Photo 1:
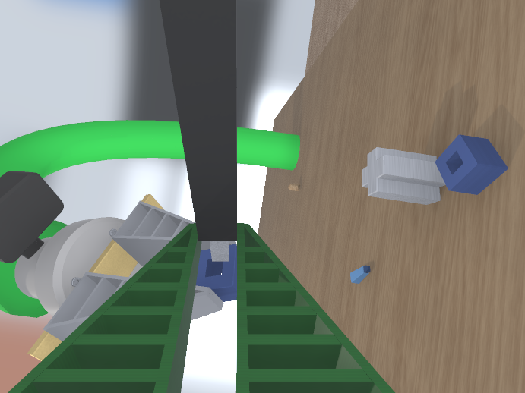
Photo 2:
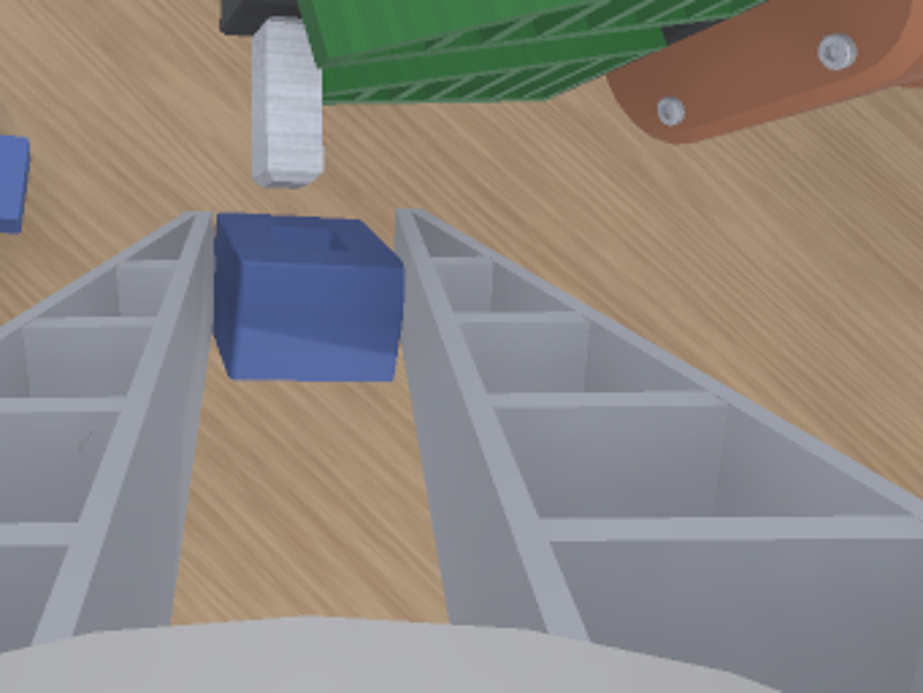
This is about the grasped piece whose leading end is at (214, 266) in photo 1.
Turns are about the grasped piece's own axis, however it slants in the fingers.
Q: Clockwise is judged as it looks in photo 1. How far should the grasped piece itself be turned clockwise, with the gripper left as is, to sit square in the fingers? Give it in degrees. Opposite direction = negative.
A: 14
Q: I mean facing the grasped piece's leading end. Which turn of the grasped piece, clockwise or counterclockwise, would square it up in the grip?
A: Clockwise
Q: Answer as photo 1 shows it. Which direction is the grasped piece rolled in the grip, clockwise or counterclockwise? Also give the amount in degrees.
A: Counterclockwise, 14°
